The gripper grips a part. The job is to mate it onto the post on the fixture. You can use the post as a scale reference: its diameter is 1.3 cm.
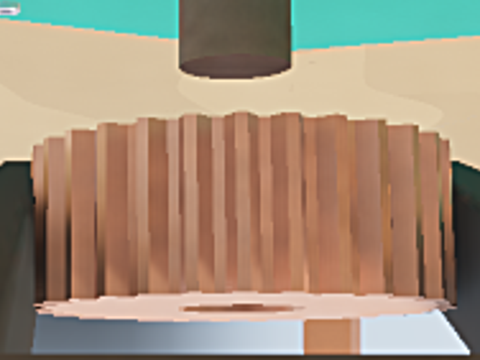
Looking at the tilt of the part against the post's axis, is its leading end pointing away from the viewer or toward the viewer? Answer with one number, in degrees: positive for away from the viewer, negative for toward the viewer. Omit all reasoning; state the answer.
0
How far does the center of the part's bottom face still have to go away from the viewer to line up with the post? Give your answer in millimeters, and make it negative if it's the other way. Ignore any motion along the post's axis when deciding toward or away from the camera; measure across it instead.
0.1
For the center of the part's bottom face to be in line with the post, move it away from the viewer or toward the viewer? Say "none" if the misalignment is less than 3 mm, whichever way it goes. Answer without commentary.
none
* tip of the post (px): x=235, y=67
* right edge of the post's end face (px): x=292, y=66
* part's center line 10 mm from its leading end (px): x=240, y=240
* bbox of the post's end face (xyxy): [179, 54, 292, 79]
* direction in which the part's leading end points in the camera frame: [0.00, -0.98, 0.19]
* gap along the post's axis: 9.9 mm
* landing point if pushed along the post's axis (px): x=237, y=67
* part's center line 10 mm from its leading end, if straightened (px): x=240, y=240
